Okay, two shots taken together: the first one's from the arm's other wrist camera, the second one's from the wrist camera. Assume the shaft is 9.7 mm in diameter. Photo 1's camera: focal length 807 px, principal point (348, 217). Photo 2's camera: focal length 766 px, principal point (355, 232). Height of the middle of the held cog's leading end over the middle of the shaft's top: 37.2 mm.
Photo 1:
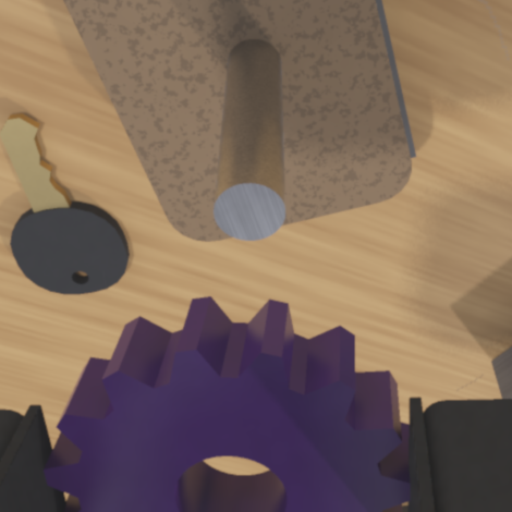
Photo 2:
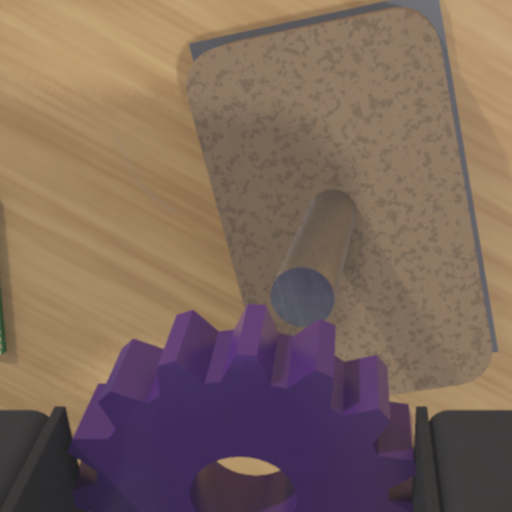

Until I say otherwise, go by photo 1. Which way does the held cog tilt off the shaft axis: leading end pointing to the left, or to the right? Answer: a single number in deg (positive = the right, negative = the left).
5
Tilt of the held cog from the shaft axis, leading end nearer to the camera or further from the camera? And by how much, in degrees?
9° further
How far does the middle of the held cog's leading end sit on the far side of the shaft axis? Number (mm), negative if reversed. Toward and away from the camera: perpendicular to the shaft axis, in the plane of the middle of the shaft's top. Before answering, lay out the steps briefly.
Photo 1: leading end at (241, 437), shaft at (249, 212)
Photo 2: leading end at (253, 439), shaft at (302, 297)
Let g be the gap along the axis, d the offset away from photo 1's camera, and s the offset to the right in photo 1
s ≈ -0.1 mm
In photo 1 it looks 22.1 mm out along the axis: 0.59 g + 0.8 d = 22.1
In photo 2 it looks 15.4 mm out along the axis: 0.41 g - 0.89 d + 0.19 s = 15.4
Solving: g = 37.5 mm, d = 0.0 mm
Answer: 0.0
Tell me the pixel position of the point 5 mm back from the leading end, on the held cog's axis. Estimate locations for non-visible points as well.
(234, 475)
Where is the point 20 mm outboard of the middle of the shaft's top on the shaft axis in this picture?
(246, 315)
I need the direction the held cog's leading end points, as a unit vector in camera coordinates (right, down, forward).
[0.00, -0.46, 0.89]
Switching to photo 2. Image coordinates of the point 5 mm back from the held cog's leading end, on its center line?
(247, 475)
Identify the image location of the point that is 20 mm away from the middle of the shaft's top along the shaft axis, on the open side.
(280, 360)
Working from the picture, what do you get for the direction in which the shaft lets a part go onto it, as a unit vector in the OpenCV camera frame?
[0.07, -0.31, 0.95]
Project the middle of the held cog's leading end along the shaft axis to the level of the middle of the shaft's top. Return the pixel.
(303, 298)
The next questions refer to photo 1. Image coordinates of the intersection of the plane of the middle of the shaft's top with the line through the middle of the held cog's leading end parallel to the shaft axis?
(248, 212)
